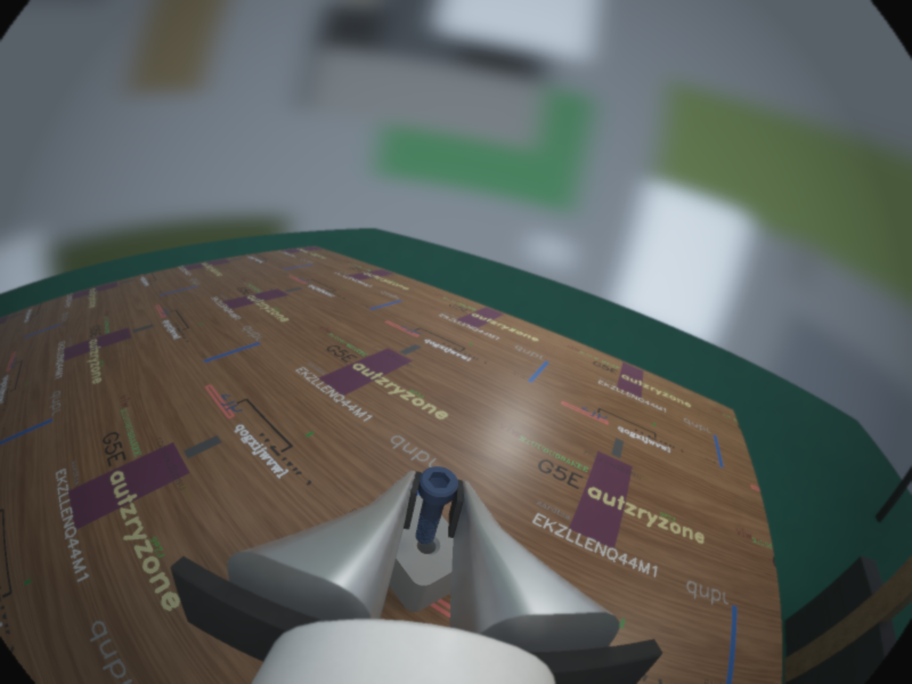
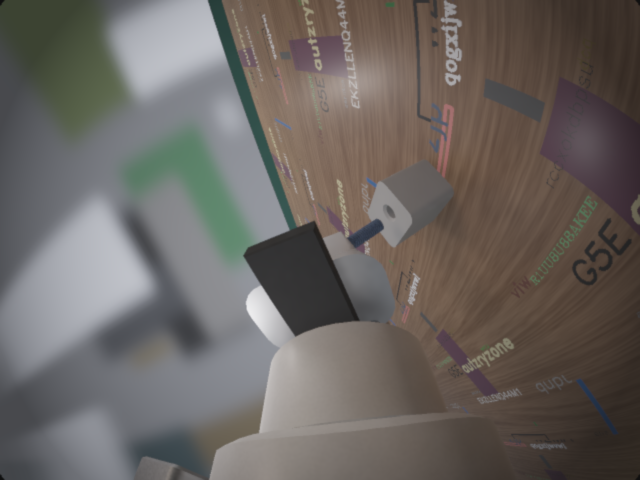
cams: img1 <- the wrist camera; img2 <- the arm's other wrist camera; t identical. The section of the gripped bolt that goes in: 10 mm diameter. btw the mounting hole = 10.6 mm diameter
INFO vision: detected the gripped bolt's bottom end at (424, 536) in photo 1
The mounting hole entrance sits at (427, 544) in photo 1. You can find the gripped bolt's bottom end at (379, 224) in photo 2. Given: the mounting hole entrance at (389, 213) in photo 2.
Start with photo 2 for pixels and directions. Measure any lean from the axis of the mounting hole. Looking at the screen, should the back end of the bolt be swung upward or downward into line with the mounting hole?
upward

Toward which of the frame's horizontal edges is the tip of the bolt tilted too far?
Toward the top edge

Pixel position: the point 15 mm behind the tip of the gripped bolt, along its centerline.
(364, 234)

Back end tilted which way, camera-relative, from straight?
Toward the camera.

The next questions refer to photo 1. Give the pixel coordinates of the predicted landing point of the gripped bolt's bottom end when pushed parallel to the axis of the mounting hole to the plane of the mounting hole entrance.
(421, 547)

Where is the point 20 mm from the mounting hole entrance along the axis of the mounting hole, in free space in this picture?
(432, 525)

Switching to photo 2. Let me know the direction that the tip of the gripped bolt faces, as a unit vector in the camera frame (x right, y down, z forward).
[0.81, -0.51, 0.28]

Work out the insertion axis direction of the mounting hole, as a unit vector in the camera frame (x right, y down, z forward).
[0.85, -0.48, 0.21]

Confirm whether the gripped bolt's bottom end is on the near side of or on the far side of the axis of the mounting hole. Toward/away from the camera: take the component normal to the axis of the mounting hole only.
Near side

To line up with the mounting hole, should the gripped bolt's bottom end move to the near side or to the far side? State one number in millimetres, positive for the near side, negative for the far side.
-1

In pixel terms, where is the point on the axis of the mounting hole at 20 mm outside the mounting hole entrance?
(368, 225)

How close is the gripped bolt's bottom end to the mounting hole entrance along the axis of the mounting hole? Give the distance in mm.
12 mm

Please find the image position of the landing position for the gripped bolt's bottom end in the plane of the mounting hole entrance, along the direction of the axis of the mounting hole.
(392, 216)

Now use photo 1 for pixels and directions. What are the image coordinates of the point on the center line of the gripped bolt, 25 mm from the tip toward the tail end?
(430, 513)

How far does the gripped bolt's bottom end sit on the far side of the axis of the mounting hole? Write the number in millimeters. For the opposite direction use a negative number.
-3
